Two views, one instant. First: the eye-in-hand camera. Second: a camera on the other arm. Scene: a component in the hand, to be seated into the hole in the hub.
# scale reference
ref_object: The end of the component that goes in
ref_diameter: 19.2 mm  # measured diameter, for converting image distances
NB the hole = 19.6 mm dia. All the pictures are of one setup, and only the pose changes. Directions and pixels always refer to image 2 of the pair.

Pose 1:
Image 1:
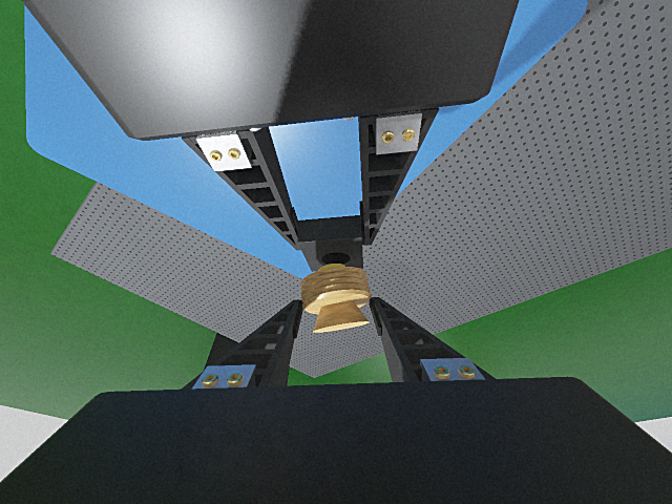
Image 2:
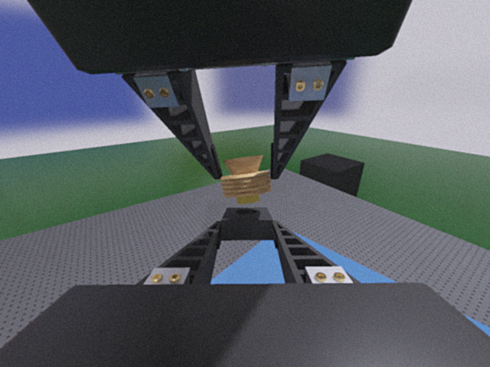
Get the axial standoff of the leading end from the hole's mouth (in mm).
9.2 mm

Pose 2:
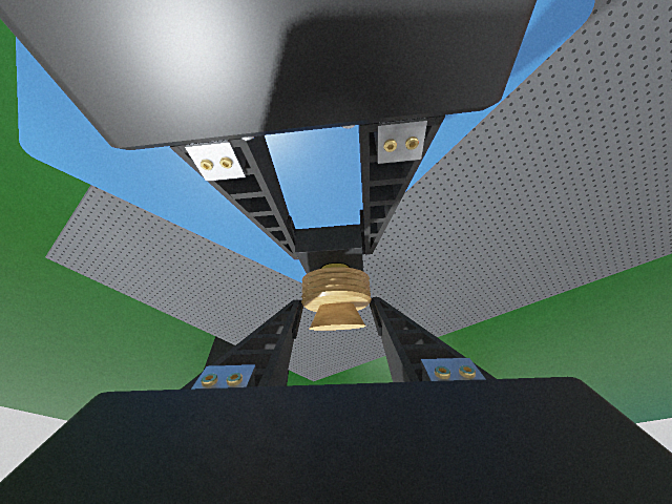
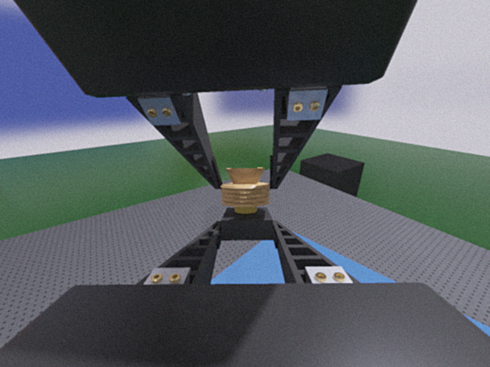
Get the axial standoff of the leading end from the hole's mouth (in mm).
0.4 mm

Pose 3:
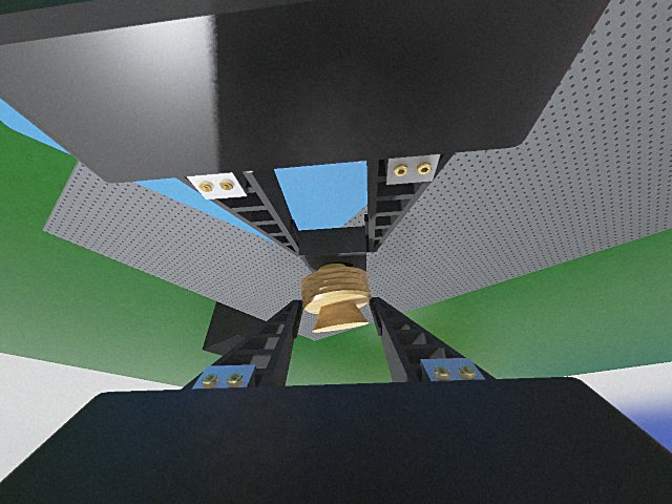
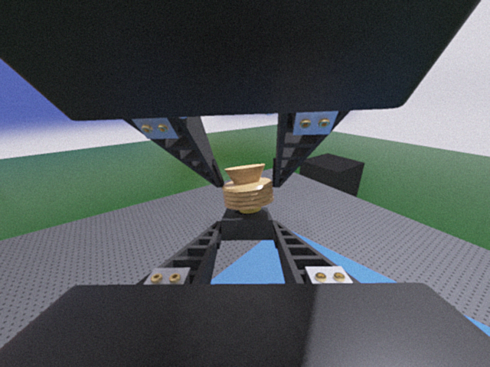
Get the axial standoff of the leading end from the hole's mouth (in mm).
2.1 mm
